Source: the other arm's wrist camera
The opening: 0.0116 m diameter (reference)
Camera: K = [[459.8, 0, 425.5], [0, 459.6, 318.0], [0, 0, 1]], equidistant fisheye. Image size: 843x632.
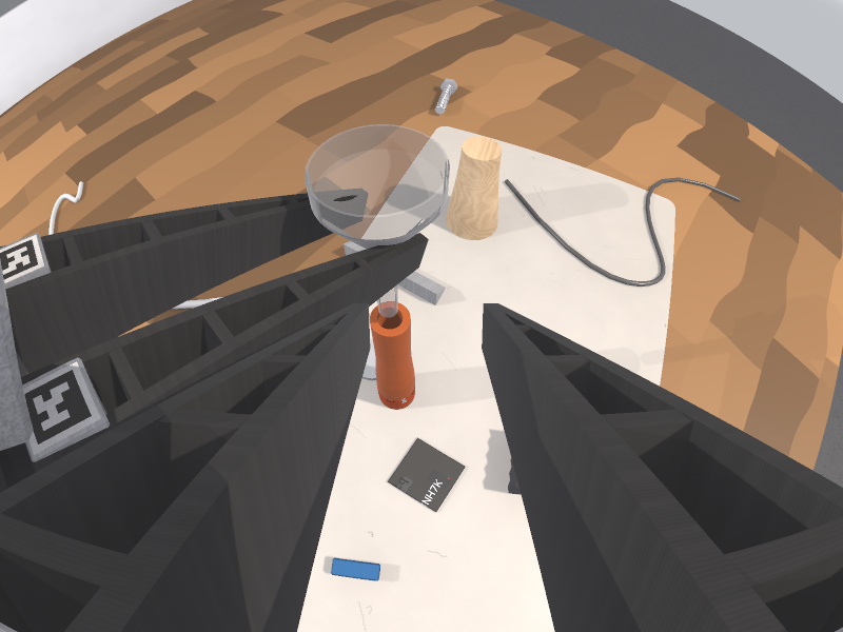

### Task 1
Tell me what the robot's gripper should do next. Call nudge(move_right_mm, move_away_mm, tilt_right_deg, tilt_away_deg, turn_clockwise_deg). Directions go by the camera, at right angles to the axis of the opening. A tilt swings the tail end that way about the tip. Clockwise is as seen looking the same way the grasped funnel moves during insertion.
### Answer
nudge(0.4, 0.3, 0, 0, 0)
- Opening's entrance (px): [390, 318]
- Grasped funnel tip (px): [388, 309]
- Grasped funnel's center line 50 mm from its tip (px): [381, 232]
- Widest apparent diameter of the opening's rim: 26 px
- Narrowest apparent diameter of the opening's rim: 22 px
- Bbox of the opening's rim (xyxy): [377, 307, 402, 329]
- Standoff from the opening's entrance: 0.8 cm
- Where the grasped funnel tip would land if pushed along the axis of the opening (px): [389, 318]
